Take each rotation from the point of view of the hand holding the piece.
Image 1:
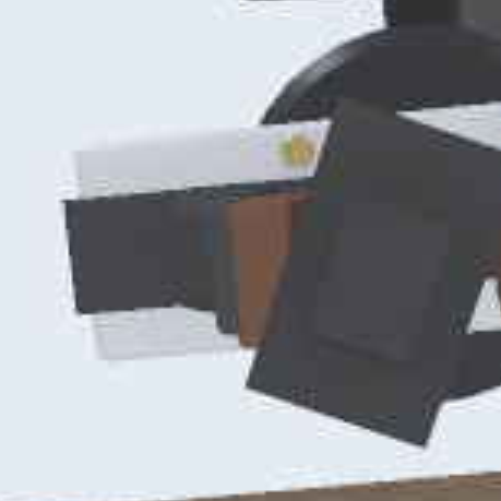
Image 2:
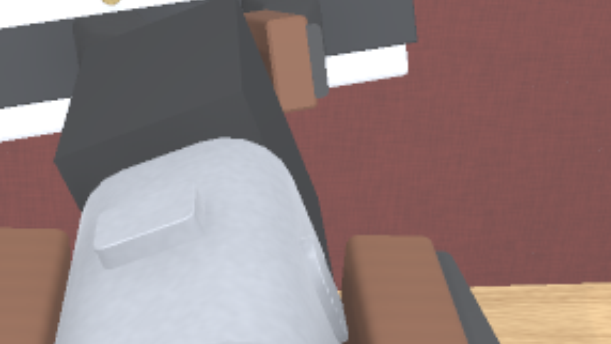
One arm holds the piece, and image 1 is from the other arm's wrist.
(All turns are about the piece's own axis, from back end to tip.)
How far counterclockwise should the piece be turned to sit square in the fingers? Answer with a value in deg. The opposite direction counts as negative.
-23.6
